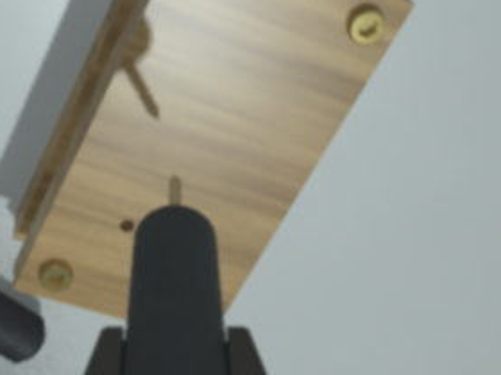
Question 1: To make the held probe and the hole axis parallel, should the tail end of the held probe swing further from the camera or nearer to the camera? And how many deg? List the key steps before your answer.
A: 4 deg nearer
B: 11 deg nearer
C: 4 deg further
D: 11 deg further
If it were straight, the held probe would be seen about 33° from end-on
It's seen about 22° from end-on
Its tail end leans 33 - 22 = 11° nearer to the camera, so its tip points further from the camera
Answer: D
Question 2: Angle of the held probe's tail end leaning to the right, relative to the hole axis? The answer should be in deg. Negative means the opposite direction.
-5
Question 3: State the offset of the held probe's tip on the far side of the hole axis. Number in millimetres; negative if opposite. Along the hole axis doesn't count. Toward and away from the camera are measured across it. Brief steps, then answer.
Tip at (175, 175), hole at (127, 225)
Gap along the axis ≈ 10.1 mm
Pushed straight in, it lands at (166, 140)
Its miss has a component of 76.4 px nearer to the camera
Scale that way ≈ 5.28 px/mm
Offset = 76.4 / 5.28 = 14.5 mm
Answer: -14.5
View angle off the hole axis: 35 deg
